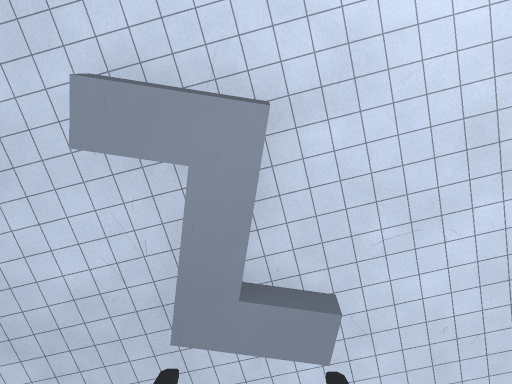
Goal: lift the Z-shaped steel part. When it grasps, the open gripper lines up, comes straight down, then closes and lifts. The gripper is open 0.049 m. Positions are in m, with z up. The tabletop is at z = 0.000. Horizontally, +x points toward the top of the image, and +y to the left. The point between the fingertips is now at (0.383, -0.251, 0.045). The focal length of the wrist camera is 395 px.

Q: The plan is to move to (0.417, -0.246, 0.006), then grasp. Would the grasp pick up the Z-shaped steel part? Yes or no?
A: Yes

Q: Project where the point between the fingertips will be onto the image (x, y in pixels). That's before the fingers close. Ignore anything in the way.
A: (240, 233)
